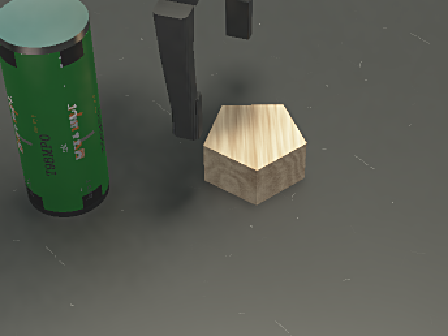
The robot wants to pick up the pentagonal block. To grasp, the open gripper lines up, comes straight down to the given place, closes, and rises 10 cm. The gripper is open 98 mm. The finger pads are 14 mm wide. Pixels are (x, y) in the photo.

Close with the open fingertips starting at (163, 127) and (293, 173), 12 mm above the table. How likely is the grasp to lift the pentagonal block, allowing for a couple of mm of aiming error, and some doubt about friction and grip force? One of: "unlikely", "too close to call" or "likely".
too close to call
